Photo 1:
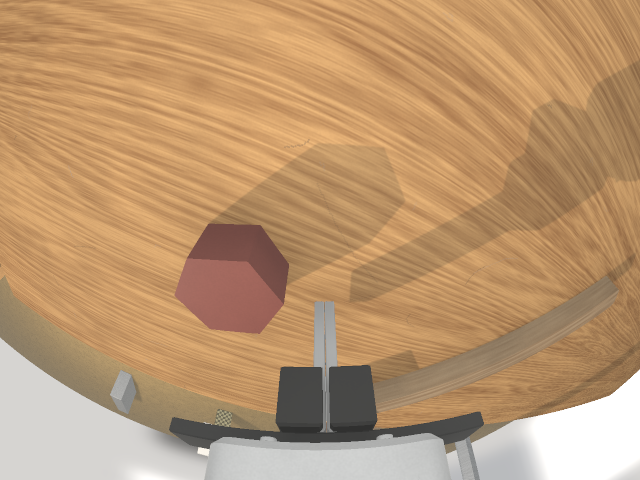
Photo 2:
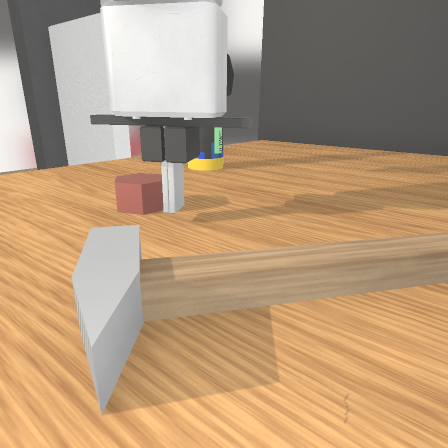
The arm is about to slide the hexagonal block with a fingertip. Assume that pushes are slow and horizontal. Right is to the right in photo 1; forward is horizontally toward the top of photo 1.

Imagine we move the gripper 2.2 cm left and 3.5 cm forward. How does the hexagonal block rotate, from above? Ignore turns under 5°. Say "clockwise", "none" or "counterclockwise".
counterclockwise
